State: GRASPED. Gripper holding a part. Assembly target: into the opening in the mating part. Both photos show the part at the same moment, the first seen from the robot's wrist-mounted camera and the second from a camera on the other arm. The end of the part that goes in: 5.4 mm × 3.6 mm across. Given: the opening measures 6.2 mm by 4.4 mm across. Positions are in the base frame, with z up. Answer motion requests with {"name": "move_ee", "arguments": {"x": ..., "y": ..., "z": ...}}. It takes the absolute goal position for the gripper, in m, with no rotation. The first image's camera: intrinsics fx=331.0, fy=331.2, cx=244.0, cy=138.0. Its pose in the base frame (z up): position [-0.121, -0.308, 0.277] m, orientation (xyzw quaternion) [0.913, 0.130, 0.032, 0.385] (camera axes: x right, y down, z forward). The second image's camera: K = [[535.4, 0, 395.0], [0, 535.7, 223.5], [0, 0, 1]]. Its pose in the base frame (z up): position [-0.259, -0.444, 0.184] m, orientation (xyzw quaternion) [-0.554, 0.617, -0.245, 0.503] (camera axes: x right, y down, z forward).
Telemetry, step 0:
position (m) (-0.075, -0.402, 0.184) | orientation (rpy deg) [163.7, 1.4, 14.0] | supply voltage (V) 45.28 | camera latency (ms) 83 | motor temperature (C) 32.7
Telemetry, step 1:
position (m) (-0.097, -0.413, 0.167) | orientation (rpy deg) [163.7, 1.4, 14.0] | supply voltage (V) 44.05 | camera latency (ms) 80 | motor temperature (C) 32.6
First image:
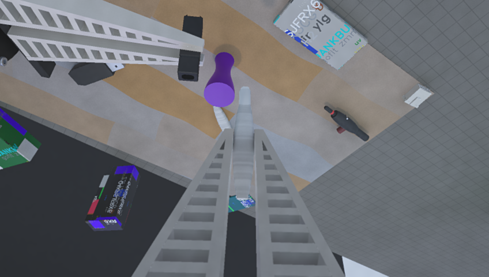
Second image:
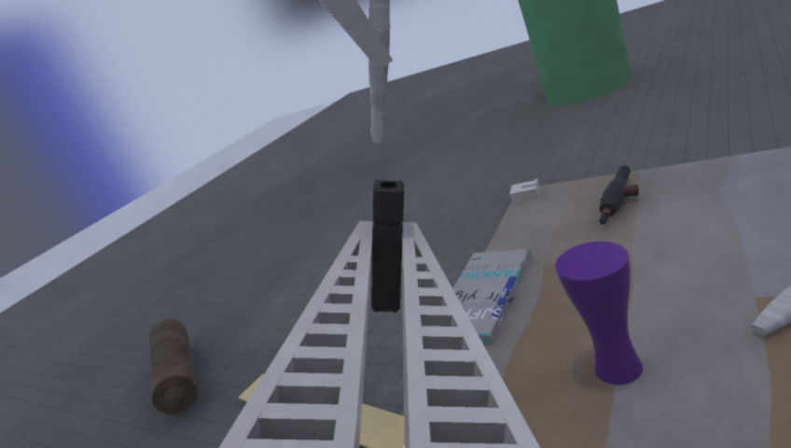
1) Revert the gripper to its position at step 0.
{"name": "move_ee", "arguments": {"x": -0.075, "y": -0.402, "z": 0.184}}
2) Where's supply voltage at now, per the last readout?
44.05 V
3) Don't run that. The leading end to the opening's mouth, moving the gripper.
{"name": "move_ee", "arguments": {"x": -0.125, "y": -0.419, "z": 0.162}}
